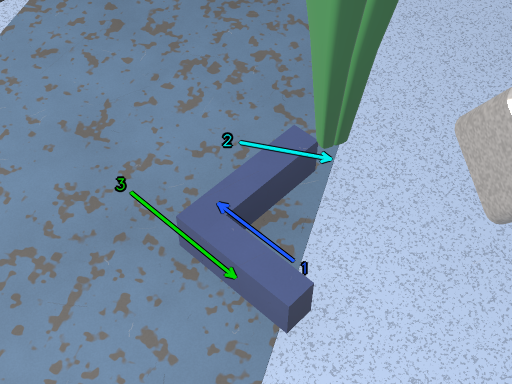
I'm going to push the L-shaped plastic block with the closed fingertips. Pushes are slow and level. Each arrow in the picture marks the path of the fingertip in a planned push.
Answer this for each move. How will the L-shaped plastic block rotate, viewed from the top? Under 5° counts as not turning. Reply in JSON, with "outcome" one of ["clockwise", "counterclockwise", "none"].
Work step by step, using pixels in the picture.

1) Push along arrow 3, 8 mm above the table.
Center of mass: (252, 222)
Path: (131, 192) to (234, 276)
Looking along the push, its line passes 25 mm right of the center of mass.
Pushing on the right turns it counterclockwise.
Answer: {"outcome": "counterclockwise"}
